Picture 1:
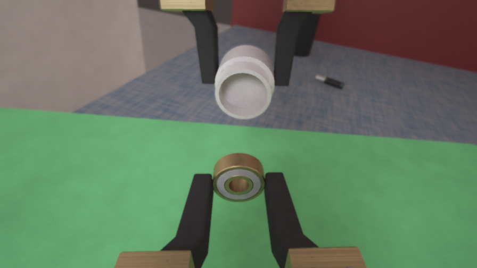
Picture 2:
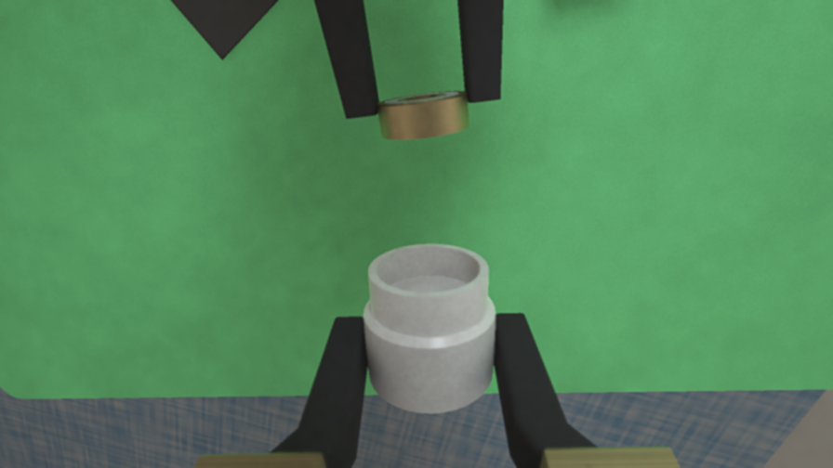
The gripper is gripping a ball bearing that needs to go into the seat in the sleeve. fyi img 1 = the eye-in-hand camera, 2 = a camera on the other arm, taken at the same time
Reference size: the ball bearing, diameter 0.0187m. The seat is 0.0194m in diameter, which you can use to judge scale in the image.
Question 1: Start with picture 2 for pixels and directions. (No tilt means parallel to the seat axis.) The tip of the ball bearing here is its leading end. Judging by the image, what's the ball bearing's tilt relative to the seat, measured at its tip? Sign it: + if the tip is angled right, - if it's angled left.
5°
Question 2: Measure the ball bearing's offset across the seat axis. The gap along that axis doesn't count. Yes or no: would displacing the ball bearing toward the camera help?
Yes
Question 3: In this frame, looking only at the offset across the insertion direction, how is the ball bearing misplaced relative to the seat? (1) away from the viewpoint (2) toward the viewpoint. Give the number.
1
